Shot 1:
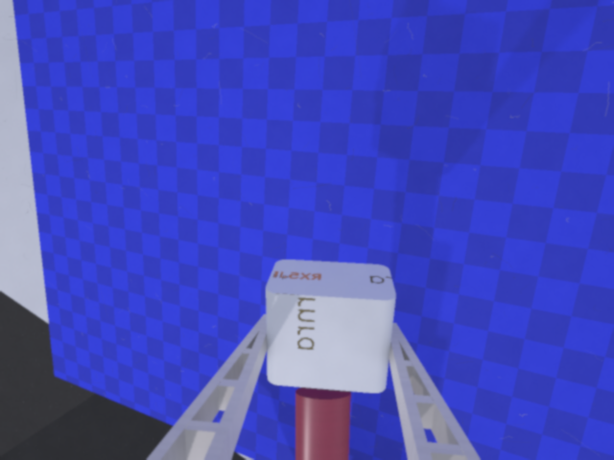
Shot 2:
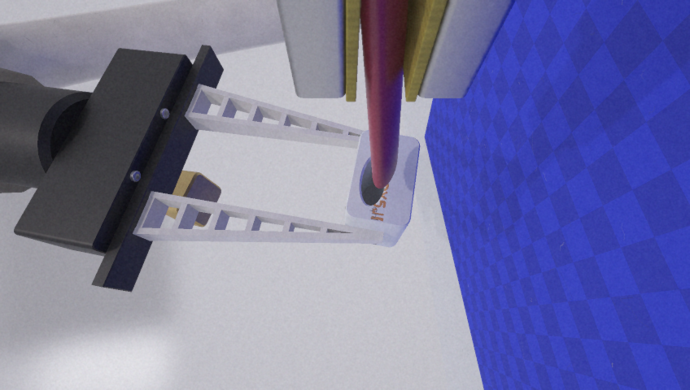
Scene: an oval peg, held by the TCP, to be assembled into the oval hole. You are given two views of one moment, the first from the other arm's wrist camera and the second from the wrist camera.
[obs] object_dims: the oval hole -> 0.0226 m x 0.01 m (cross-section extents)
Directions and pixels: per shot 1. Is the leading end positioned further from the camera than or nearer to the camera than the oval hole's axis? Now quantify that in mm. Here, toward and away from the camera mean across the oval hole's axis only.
Further, 3 mm
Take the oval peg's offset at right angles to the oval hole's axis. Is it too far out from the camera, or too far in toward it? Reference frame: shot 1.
Too far out from the camera, 3 mm.
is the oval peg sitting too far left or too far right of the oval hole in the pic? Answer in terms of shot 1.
too far right
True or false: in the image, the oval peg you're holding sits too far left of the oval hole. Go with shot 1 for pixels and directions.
False
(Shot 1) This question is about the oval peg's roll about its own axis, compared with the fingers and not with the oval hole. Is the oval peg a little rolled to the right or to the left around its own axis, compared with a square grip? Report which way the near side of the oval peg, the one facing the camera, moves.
Right
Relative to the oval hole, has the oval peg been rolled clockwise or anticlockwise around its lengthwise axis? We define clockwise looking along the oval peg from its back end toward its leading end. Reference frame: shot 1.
Clockwise
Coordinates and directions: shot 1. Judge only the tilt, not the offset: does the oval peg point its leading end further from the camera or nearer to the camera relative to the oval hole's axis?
Further
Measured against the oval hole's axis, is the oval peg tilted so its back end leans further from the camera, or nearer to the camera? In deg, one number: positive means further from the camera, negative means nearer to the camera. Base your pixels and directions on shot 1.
-7
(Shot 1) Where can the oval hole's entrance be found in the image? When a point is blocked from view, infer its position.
(319, 370)
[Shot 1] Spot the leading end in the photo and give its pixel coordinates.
(323, 392)
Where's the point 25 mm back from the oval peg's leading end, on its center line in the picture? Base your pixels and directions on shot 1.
(322, 447)
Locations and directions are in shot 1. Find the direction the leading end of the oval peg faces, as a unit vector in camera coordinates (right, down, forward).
[0.00, -0.98, -0.22]
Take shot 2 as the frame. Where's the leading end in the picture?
(385, 163)
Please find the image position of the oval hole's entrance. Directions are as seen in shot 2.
(374, 179)
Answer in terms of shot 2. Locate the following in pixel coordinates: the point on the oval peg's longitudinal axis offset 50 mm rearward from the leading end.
(385, 62)
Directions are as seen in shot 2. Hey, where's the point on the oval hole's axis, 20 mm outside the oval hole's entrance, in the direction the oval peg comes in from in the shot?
(378, 156)
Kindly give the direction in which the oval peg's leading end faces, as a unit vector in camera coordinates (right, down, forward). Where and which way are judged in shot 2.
[0.11, 0.41, 0.91]
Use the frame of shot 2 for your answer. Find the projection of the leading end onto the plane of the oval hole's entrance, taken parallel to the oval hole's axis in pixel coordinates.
(381, 177)
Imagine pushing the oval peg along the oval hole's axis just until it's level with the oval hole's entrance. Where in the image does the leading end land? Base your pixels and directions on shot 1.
(324, 365)
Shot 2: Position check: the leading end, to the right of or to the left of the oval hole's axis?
Right
